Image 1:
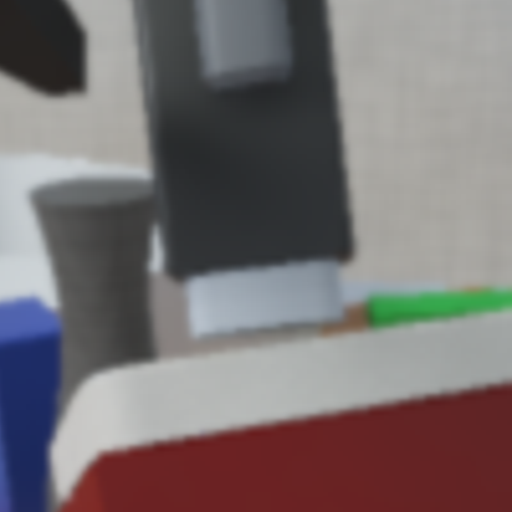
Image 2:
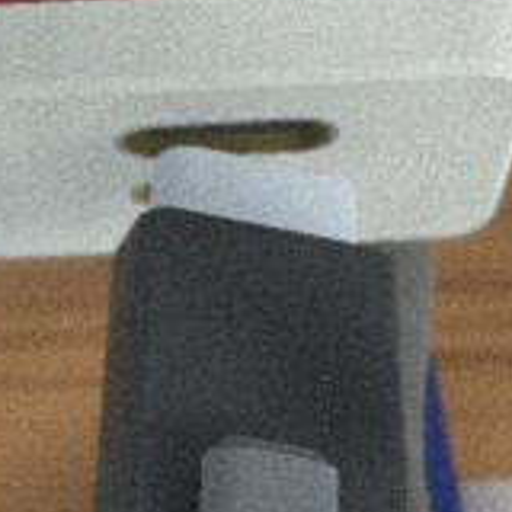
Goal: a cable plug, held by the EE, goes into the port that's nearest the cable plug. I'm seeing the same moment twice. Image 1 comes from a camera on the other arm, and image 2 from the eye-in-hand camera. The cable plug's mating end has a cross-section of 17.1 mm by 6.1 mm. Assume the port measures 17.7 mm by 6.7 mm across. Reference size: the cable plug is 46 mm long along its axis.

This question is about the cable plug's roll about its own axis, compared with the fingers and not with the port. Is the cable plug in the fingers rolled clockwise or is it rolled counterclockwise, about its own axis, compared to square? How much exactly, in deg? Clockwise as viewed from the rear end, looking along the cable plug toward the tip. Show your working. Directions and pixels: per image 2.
Across its tip, its midline runs from [156, 156] to [349, 196]
Square in the fingers, that would run from [158, 153] to [346, 199]
So it's rolled about 4° counterclockwise
Answer: Counterclockwise, 4°

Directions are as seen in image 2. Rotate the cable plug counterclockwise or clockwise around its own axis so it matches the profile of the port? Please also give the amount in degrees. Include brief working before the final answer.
Across its tip, its midline runs from [156, 156] to [349, 196]
Matched to the port, that would run from [152, 176] to [358, 177]
So it's rolled about 22° clockwise
Answer: Counterclockwise, 22°

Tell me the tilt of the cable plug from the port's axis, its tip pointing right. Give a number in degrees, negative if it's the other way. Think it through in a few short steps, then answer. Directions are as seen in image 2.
Tip at [254, 177]
20 mm back along its center line: [251, 420]
If it were straight, that would be at [268, 432]
The difference has a component of 16.2 px left
At about 13.48 px/mm, that's 16.2 / 13.48 = 1.2 mm
Its rear end leans asin(1.2 / 20) = 3° that way, so its tip points right
Answer: 3

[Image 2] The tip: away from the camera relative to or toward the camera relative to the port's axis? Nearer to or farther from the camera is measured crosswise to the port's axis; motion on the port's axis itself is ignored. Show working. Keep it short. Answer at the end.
Image 2: tip at [254, 177], port at [226, 138]
Image 1: tip at [268, 329], port at [291, 364]
Let g be the gap along the axis, d the offset away from image 2's camera, and s the offset to the right in image 2
s ≈ 2.2 mm
In image 2 it looks 3.2 mm out along the axis: 0.93 g + 0.36 d = 3.2
In image 1 it looks 4.3 mm out along the axis: 0.98 g - 0.19 d + 0.06 s = 4.3
Solving: g = 4.0 mm, d = -1.4 mm
Answer: Toward

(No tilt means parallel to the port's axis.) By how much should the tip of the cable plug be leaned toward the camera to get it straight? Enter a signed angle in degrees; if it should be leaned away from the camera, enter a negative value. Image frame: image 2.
9°

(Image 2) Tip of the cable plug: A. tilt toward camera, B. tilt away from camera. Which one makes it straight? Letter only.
A
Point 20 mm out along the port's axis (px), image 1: [254, 196]
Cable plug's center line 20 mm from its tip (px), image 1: [248, 150]
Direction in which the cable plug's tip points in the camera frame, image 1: [0.11, 0.99, 0.02]
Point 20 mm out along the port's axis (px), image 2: [236, 383]
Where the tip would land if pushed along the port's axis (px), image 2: [252, 131]
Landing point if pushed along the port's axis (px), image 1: [276, 363]
